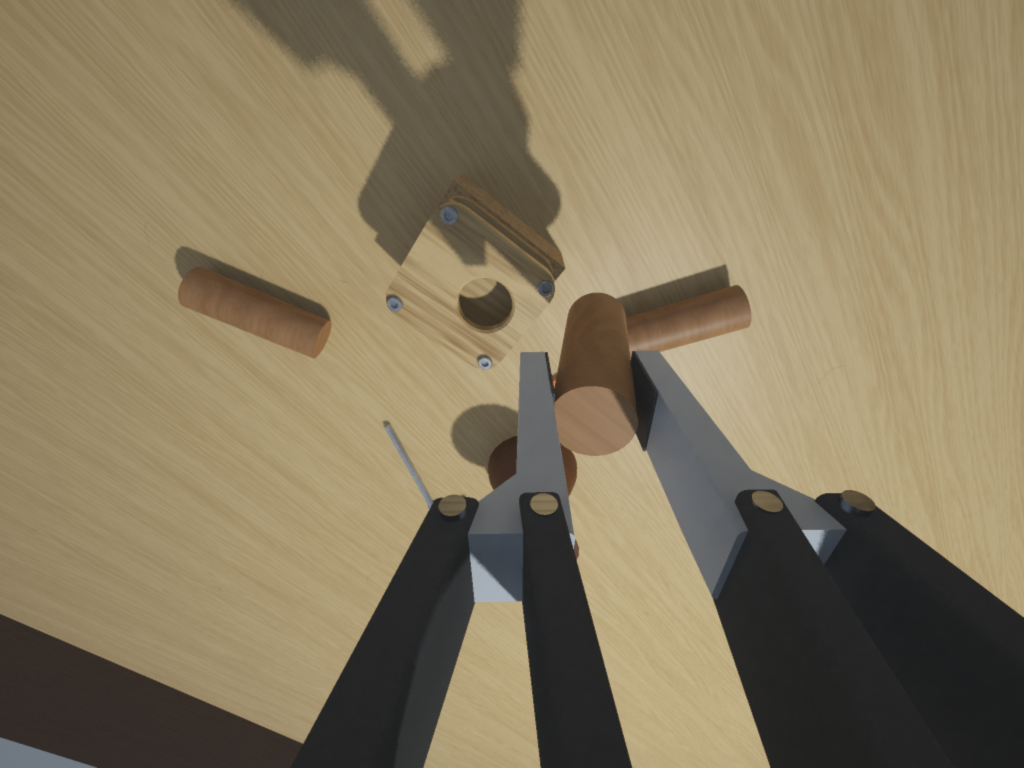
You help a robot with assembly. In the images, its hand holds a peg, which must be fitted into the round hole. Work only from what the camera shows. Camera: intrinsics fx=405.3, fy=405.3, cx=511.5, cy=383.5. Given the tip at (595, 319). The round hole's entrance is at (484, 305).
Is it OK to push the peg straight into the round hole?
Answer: No. Swing the peg's rear end 9° right, pivoting on its tip. Shift the peg 44.5 mm left and 5.8 mm closer to the camera. Then guide it straight in.

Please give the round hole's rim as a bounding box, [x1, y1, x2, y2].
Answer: [457, 278, 512, 331]

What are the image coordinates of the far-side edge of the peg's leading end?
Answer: (595, 345)

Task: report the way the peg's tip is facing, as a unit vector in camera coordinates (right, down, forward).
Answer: [0.19, -0.53, 0.83]

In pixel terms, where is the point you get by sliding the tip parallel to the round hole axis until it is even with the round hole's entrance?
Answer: (592, 311)

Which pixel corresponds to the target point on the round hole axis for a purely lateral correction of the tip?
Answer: (482, 313)
